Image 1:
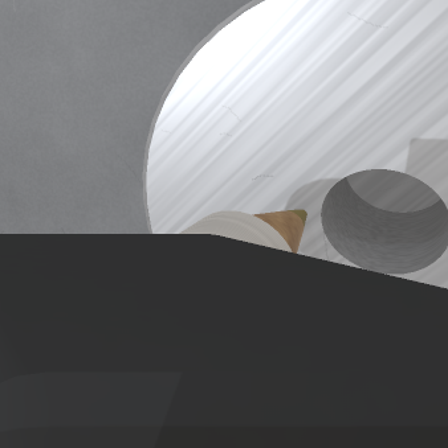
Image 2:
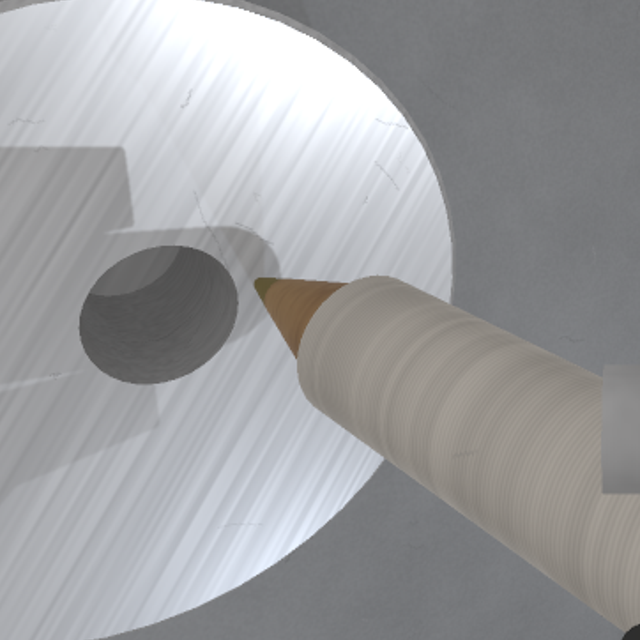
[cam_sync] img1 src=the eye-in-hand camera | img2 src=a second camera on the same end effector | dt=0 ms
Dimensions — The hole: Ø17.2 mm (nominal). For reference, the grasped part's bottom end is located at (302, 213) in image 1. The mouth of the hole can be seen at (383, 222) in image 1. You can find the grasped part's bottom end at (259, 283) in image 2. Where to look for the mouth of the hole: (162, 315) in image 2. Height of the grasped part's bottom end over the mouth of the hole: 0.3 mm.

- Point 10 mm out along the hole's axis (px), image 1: (377, 244)
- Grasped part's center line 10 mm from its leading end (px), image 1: (279, 231)
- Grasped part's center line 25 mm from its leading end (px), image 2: (365, 346)
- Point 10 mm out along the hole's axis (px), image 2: (180, 347)
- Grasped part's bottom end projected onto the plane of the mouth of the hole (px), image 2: (258, 282)
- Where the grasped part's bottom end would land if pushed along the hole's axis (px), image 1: (302, 213)
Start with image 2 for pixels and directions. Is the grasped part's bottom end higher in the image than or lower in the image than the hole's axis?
Higher
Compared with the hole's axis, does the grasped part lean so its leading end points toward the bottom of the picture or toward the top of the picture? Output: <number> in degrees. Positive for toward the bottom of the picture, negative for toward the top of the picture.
+1
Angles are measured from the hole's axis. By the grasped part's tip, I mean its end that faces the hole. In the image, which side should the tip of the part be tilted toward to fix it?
Right
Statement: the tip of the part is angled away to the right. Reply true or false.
false
